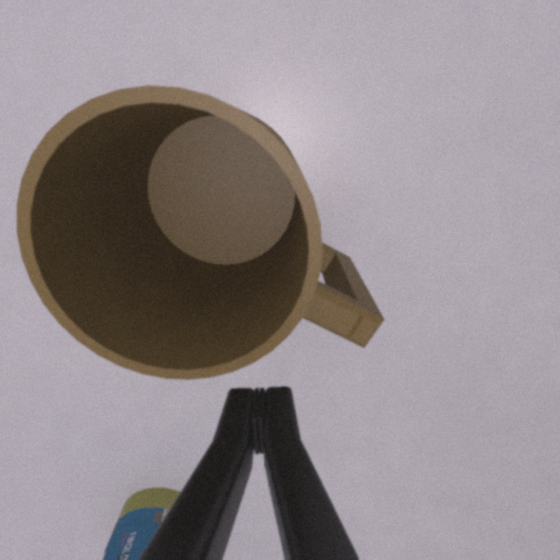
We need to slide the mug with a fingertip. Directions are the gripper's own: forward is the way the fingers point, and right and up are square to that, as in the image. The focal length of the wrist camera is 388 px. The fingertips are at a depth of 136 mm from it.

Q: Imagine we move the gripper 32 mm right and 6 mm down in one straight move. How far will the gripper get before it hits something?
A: All the way
